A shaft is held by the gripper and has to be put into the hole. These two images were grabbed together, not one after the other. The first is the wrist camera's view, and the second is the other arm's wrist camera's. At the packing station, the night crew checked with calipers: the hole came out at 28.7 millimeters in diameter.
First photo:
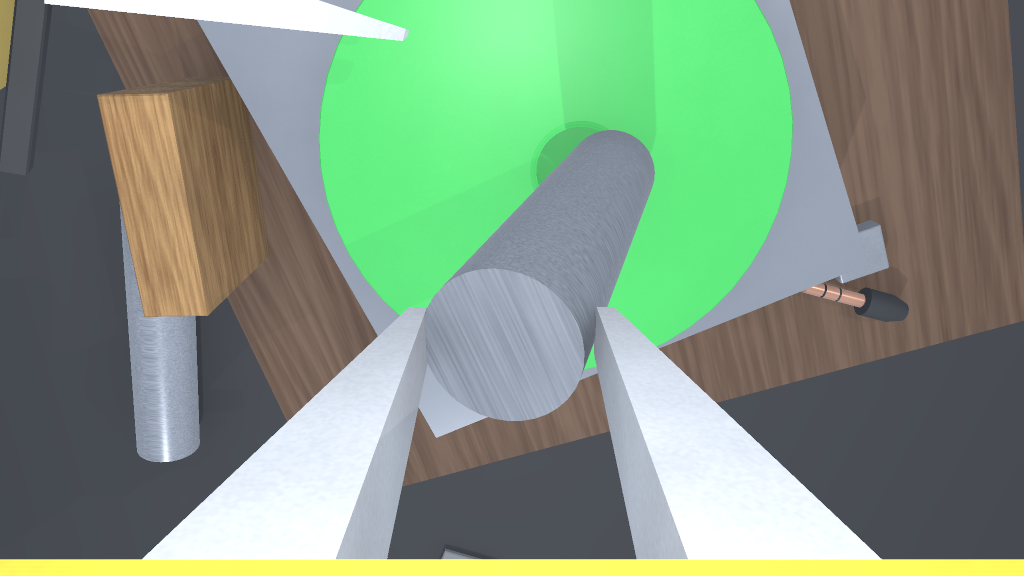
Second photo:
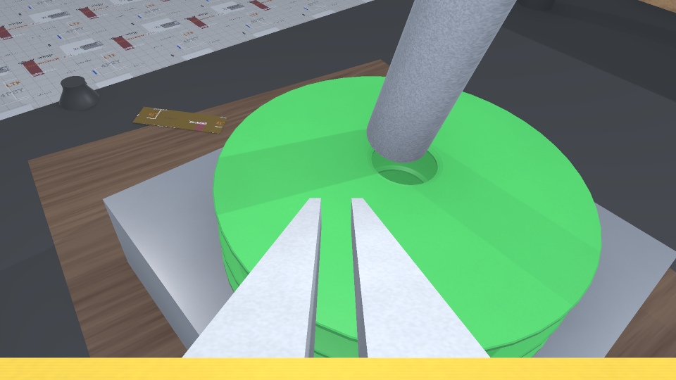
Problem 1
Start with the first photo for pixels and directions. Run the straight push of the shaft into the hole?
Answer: No. Tilt the shaft's rear end 15° to the right, pivoting on its tip. Move the shaft 9.5 mm to the left. Then slide it straight in.
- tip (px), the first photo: [610, 173]
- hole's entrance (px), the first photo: [579, 171]
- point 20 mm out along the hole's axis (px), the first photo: [585, 184]
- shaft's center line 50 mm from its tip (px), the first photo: [583, 217]
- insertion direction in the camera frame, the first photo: [0.00, -0.35, 0.94]
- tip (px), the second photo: [397, 136]
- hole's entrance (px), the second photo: [404, 160]
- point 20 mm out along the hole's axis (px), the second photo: [413, 122]
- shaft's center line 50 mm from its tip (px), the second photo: [440, 47]
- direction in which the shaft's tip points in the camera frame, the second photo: [-0.18, 0.52, 0.84]
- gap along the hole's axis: 5.8 mm
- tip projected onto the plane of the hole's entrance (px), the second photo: [395, 146]
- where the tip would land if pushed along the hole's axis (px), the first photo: [608, 170]

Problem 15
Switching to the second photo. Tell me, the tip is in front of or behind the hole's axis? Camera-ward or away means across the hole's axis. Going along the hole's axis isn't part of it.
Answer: behind

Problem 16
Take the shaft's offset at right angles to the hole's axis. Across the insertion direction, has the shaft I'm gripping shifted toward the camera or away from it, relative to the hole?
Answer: It has shifted away from the camera.
